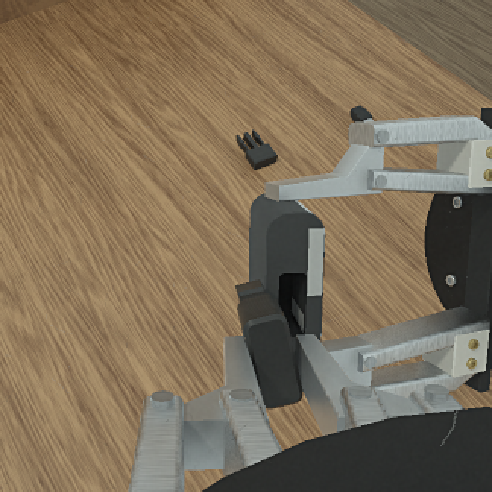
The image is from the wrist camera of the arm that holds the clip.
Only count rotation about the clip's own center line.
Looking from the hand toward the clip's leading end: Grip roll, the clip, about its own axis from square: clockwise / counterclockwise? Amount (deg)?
counterclockwise, 13°
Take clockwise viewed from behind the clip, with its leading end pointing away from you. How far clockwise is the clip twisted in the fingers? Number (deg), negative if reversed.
-13
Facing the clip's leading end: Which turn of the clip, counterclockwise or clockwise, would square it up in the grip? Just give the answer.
counterclockwise
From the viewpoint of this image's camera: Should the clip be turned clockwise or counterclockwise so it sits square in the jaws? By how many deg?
clockwise, 13°
